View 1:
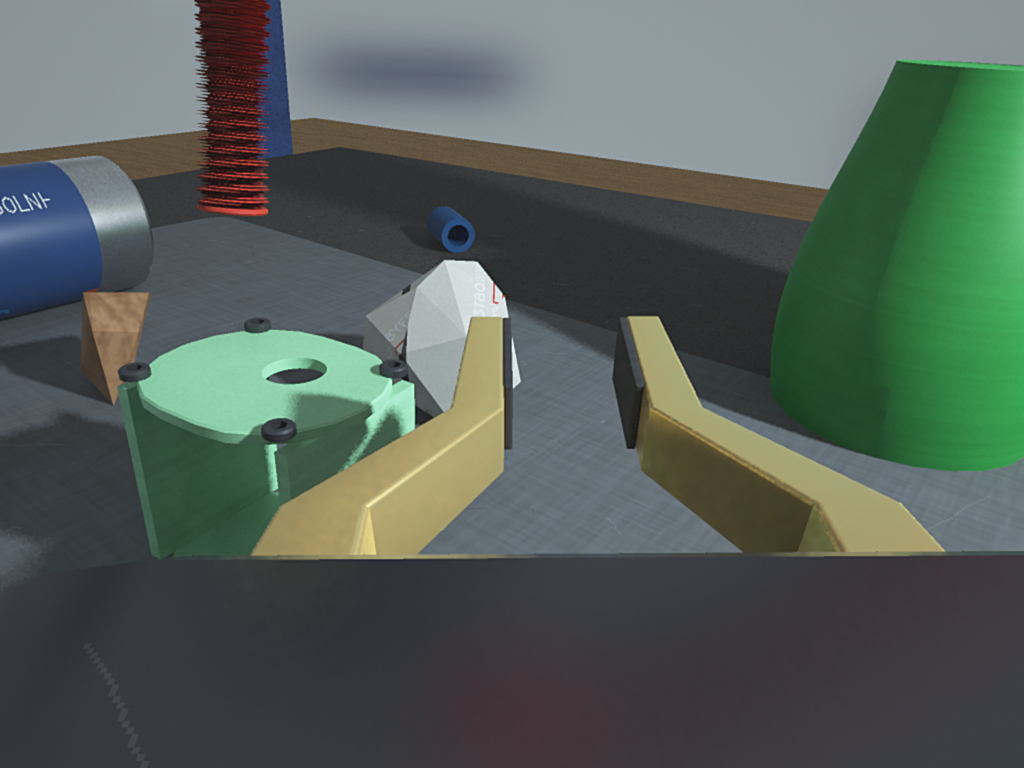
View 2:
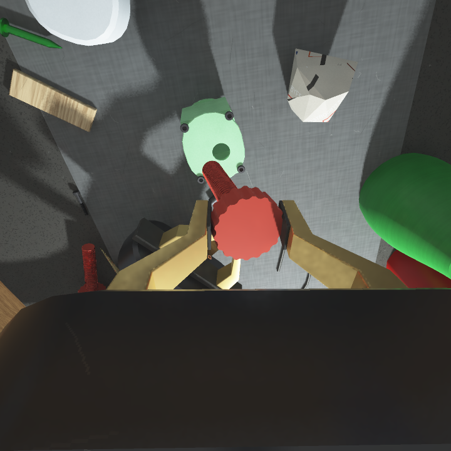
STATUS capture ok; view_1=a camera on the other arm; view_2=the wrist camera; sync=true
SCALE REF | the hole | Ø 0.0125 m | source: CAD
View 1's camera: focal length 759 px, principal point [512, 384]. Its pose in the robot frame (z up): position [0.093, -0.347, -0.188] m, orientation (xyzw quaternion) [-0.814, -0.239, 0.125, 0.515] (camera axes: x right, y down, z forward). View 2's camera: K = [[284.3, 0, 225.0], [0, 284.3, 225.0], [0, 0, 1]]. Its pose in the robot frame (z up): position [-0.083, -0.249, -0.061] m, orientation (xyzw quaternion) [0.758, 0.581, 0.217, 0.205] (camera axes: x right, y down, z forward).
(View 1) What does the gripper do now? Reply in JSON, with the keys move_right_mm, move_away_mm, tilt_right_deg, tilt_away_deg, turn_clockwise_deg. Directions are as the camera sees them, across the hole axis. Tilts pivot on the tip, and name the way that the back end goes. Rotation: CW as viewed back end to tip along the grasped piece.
{"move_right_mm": 7.9, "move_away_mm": 3.1, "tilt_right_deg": -6, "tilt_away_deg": -8, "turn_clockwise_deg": 0}
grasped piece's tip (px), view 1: [233, 211]
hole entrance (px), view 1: [294, 370]
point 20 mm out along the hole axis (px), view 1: [285, 273]
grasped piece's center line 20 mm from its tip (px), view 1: [233, 88]
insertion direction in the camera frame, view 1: [-0.04, 0.90, 0.44]
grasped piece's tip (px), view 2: [211, 169]
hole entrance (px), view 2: [221, 151]
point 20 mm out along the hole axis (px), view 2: [223, 162]
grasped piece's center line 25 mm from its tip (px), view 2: [221, 185]
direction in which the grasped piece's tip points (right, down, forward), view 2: [-0.25, -0.49, 0.84]
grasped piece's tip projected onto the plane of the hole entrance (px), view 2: [209, 151]
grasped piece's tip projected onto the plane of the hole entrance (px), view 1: [253, 381]

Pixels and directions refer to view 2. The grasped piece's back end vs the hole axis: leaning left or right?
right
